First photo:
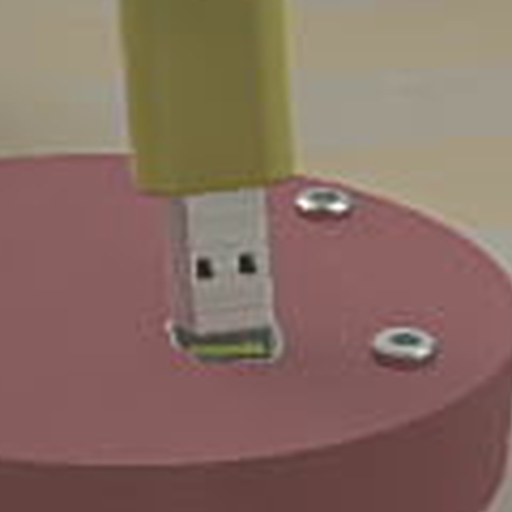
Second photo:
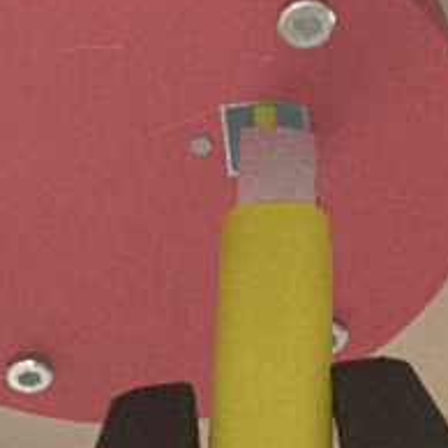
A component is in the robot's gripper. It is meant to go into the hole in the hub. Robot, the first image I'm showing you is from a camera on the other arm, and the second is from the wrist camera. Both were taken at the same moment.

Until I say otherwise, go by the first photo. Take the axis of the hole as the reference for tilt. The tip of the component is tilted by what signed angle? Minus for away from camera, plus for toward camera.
+6°

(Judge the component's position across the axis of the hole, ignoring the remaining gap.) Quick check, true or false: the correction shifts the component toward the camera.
False

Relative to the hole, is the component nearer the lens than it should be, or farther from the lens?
Nearer

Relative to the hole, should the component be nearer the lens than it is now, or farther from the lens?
Farther

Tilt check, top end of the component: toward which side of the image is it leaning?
Left

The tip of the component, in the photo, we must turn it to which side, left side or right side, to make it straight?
left

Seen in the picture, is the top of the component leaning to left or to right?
left
